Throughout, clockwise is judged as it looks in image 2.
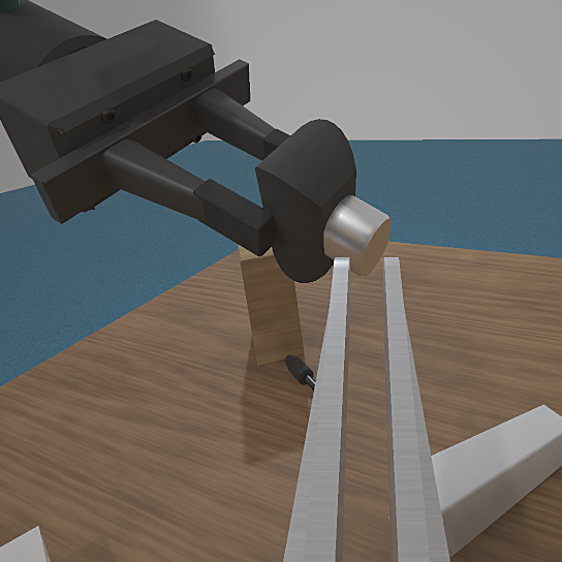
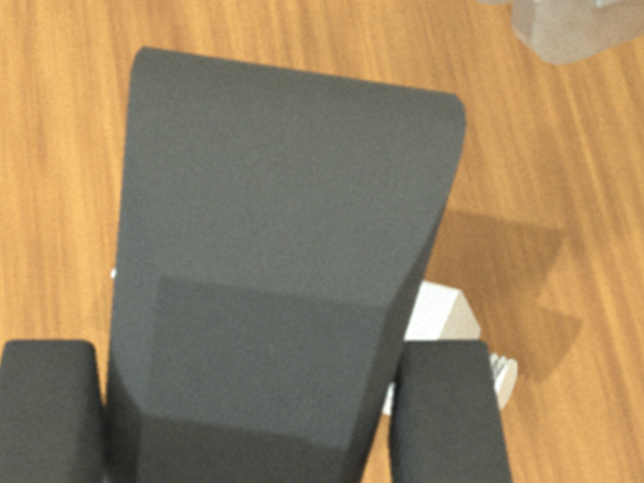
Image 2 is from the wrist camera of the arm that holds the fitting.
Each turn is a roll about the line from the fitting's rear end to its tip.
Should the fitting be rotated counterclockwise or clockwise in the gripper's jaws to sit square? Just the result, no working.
counterclockwise

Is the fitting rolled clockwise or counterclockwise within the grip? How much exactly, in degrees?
clockwise, 8.4°
